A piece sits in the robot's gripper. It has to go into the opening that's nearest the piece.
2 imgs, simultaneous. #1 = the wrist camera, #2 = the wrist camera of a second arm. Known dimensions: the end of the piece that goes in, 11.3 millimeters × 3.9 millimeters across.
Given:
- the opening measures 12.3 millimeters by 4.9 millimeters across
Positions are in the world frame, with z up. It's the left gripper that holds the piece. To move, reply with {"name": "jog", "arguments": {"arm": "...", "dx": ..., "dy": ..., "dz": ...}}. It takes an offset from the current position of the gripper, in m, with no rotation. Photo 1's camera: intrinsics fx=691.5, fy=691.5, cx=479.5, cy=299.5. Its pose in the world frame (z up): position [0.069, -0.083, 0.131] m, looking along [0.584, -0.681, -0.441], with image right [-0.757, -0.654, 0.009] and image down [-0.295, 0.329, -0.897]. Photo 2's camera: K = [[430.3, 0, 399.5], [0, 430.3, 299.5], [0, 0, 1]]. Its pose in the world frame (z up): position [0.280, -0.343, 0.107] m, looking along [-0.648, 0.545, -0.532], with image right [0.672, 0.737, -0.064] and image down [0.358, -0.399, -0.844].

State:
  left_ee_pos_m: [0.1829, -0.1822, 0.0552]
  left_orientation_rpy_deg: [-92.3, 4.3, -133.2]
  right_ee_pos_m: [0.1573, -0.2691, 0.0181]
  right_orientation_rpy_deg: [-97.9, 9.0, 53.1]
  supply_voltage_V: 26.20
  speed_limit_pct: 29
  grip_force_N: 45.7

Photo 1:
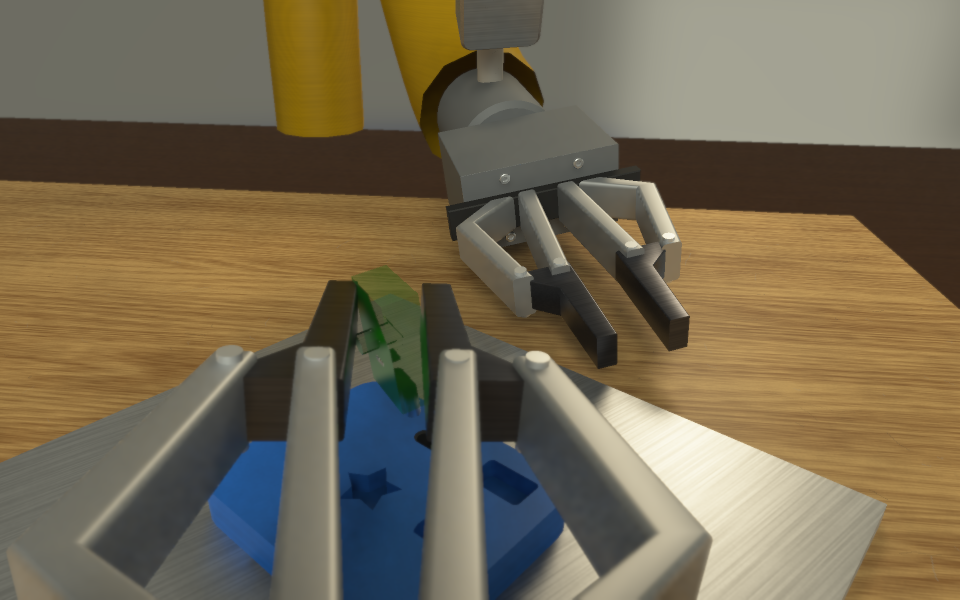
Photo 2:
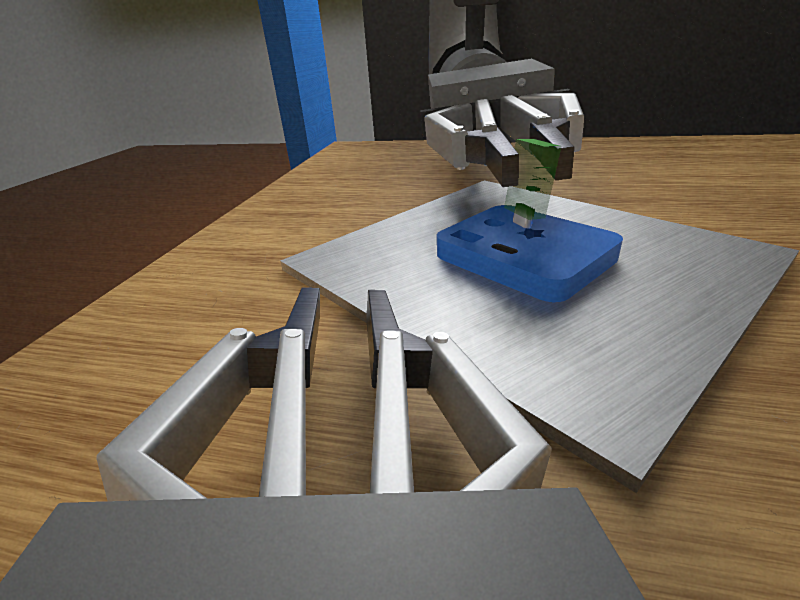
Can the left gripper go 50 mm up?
{"name": "jog", "arguments": {"arm": "left", "dx": 0.0000, "dy": 0.0000, "dz": 0.0500}}

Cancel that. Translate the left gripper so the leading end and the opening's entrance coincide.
{"name": "jog", "arguments": {"arm": "left", "dx": -0.0051, "dy": -0.0048, "dz": -0.0119}}
